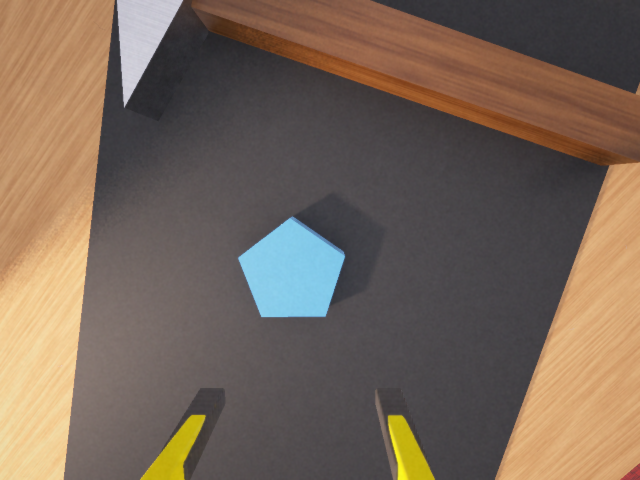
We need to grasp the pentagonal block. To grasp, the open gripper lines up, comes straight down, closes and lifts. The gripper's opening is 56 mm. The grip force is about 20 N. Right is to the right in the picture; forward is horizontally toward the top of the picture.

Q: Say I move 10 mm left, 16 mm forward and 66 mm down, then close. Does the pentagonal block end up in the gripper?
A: Yes

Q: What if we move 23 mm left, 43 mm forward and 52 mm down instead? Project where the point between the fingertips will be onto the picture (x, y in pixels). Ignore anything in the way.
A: (261, 253)

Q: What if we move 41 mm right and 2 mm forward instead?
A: (411, 393)

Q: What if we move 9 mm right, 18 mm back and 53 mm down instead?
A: (324, 363)
